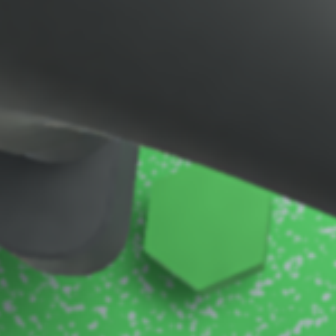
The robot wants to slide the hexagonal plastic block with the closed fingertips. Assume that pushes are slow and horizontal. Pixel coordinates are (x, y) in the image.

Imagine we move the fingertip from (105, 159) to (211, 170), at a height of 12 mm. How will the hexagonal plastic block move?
It slides, and turns clockwise by about 35° (seen from above).
